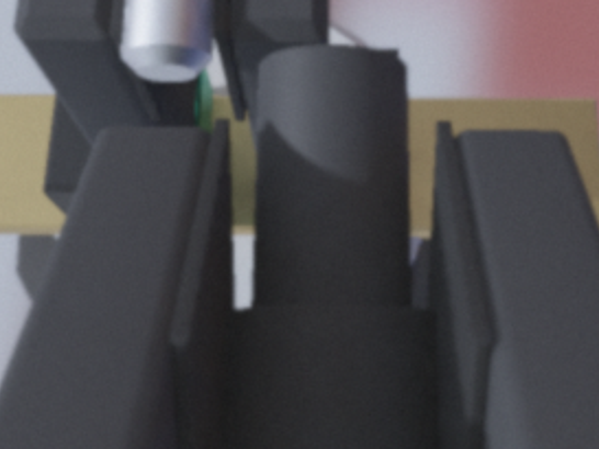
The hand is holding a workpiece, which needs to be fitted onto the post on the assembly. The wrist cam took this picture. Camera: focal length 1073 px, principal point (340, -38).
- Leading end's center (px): (333, 65)
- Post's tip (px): (166, 72)
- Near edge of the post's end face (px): (164, 64)
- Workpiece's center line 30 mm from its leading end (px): (330, 402)
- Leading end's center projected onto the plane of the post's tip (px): (333, 64)
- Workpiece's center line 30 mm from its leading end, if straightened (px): (330, 402)
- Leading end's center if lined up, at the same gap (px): (166, 74)
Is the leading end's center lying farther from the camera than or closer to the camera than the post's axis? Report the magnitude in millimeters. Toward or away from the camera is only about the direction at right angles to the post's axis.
Closer, 4.7 mm
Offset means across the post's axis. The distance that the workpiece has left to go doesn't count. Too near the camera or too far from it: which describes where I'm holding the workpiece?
Too near the camera.
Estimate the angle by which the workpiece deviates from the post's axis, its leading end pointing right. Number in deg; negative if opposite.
0
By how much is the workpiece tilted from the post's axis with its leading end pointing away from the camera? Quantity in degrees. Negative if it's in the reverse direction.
0
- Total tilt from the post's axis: 0°
